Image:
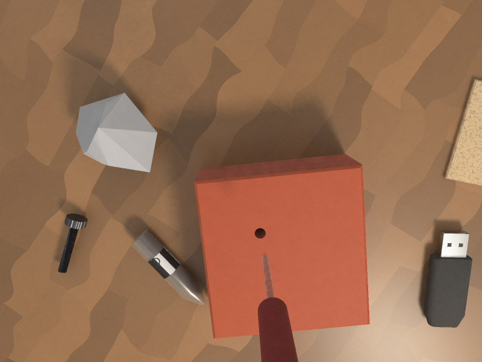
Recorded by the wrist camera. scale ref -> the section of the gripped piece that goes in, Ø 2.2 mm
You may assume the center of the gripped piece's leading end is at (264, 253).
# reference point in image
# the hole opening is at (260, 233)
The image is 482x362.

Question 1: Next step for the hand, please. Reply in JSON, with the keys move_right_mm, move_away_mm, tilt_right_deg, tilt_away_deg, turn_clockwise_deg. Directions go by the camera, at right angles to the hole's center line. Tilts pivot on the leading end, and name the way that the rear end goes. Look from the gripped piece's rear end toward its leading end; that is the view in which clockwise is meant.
{"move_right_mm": -0.5, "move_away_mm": -0.6, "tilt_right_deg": 0, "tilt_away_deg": 0, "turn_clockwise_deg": 0}
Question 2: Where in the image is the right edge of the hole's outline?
(265, 232)
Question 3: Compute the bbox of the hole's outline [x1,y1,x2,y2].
[254, 228, 265, 238]
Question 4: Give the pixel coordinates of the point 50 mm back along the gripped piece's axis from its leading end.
(274, 327)
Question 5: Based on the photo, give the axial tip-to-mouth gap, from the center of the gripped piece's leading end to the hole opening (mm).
21.3 mm
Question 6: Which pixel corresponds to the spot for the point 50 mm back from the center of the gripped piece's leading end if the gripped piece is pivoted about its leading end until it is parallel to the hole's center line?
(275, 327)
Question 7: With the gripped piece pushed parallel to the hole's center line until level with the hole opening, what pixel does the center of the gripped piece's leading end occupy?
(261, 234)
